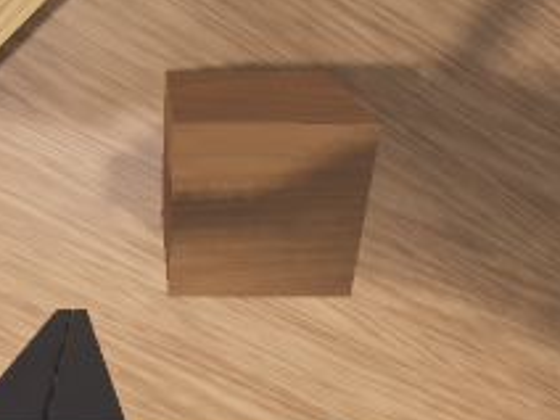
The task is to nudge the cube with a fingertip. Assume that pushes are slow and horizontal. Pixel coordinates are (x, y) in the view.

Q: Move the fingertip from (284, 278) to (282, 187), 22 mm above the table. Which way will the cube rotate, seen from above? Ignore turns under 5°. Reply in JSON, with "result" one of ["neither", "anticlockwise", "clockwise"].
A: {"result": "anticlockwise"}
